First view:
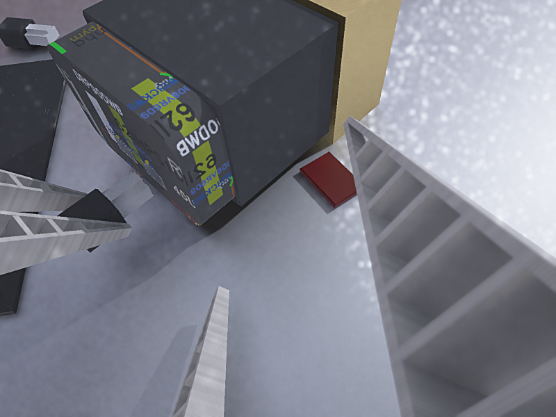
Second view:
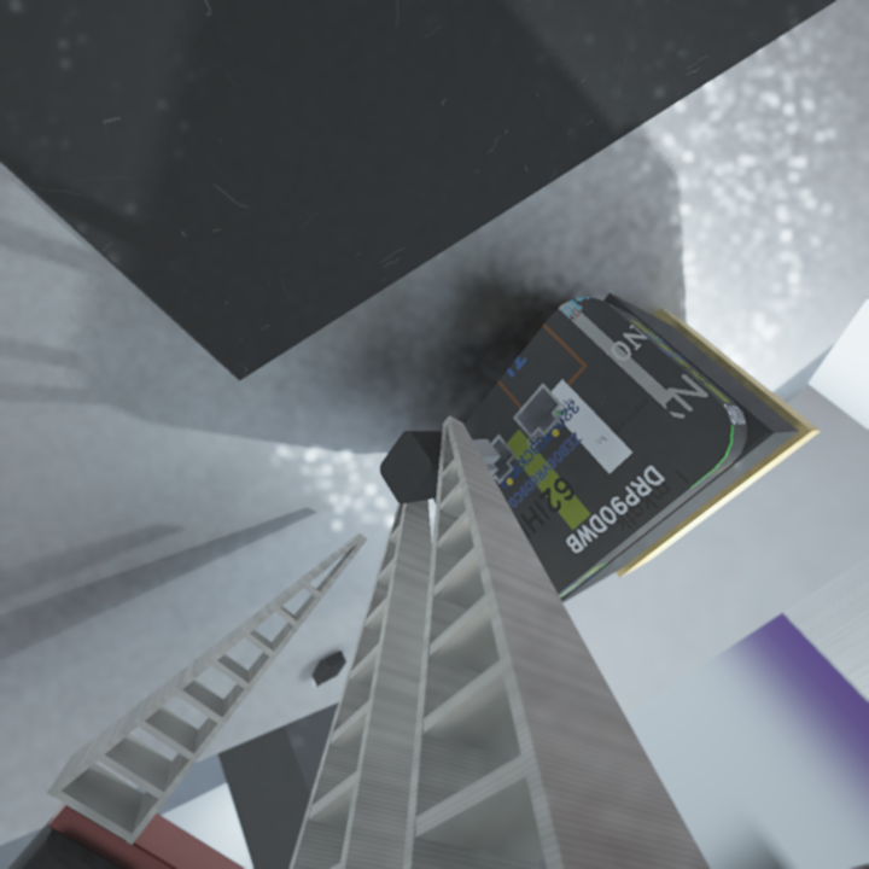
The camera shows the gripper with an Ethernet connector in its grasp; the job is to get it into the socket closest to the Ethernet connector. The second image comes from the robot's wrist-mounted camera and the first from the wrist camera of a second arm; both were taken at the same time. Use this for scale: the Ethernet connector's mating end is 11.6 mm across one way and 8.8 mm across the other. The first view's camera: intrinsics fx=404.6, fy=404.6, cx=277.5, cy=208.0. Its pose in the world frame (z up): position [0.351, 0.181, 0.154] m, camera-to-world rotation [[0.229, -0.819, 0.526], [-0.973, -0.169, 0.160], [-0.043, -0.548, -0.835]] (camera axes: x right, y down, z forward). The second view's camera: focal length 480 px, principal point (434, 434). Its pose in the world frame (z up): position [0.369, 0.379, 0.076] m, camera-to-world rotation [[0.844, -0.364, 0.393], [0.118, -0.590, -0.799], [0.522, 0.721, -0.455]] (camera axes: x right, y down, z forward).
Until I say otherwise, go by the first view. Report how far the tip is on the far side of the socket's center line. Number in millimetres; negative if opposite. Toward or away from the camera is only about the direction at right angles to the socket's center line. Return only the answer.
0
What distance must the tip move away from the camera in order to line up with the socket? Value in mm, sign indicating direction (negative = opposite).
0
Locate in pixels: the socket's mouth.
(154, 175)
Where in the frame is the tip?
(143, 183)
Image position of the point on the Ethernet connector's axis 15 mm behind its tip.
(112, 206)
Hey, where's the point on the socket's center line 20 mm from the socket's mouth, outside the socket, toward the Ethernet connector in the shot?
(113, 204)
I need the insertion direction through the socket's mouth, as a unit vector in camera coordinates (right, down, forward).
[0.69, -0.62, 0.37]
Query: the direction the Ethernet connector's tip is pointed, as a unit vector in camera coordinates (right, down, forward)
[0.69, -0.62, 0.37]
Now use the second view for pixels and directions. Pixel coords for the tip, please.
(482, 460)
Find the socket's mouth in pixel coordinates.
(493, 460)
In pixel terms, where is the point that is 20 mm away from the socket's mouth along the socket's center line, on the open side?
(451, 463)
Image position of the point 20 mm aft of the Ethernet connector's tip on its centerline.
(437, 464)
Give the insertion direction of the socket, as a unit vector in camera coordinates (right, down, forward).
[0.67, -0.01, 0.75]
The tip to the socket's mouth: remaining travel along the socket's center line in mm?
6 mm
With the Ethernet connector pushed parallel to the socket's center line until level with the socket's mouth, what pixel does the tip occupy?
(493, 459)
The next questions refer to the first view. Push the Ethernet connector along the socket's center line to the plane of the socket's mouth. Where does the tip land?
(154, 175)
